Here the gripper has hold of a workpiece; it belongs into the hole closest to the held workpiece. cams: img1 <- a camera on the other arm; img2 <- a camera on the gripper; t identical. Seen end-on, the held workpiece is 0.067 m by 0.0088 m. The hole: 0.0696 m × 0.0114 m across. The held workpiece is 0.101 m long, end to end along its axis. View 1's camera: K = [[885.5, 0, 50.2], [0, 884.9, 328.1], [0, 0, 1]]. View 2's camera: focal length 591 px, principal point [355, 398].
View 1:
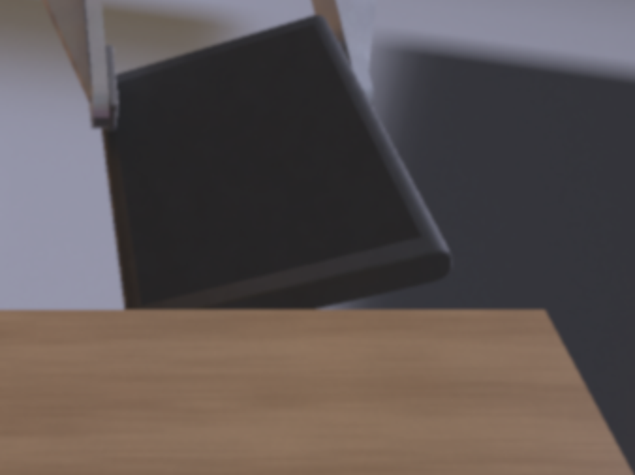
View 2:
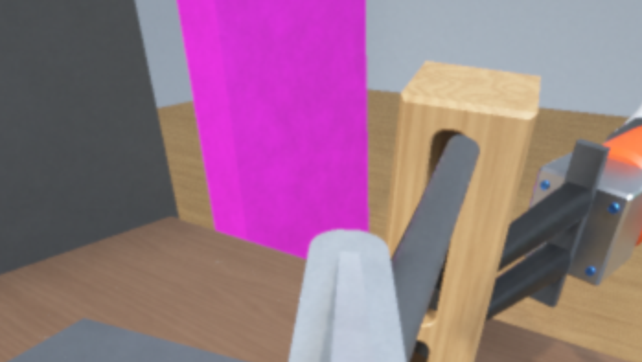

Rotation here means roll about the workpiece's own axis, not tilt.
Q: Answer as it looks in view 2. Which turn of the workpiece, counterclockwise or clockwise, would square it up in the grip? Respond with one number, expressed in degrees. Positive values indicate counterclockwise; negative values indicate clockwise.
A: 18
